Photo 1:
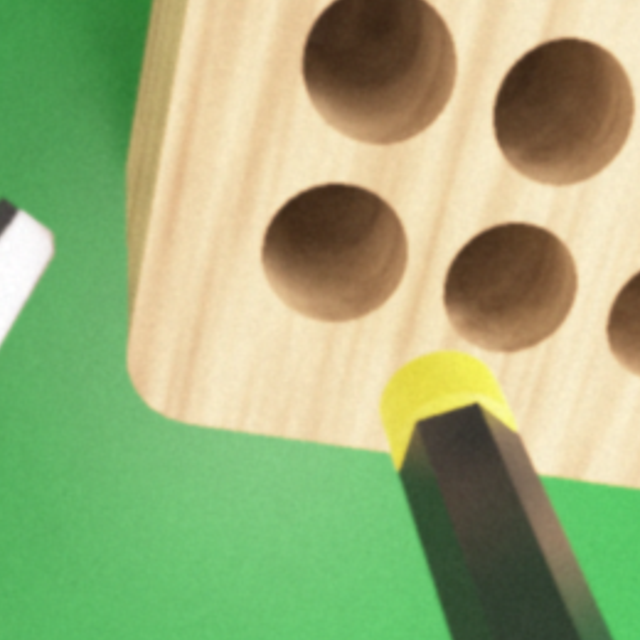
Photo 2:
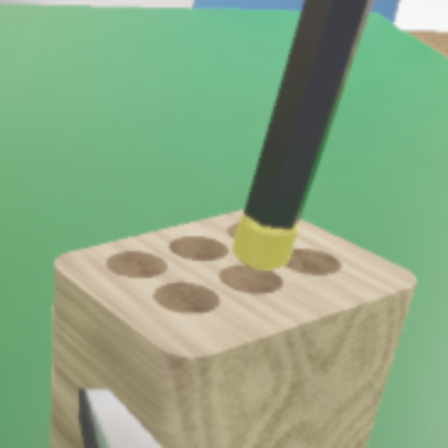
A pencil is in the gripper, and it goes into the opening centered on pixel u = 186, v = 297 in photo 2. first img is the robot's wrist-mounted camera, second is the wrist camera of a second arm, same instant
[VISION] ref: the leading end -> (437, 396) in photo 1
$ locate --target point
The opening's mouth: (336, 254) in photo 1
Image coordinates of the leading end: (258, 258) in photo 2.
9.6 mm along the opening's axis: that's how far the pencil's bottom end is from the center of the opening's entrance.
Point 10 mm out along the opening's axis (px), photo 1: (352, 297)
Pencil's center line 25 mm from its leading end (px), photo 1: (508, 581)
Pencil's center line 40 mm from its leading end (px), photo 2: (327, 36)
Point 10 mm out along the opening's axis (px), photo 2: (192, 251)
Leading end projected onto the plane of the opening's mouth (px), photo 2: (250, 303)
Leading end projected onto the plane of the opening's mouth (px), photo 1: (417, 352)
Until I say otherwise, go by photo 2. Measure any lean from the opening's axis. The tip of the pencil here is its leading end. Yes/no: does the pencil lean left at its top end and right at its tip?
no
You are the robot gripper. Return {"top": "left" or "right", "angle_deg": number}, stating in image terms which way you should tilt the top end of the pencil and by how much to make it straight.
{"top": "left", "angle_deg": 6}
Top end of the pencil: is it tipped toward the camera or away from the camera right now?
toward
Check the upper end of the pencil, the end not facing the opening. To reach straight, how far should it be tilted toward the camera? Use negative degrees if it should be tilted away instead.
-3°
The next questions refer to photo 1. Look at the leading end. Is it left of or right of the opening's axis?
Right
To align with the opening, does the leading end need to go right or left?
Left
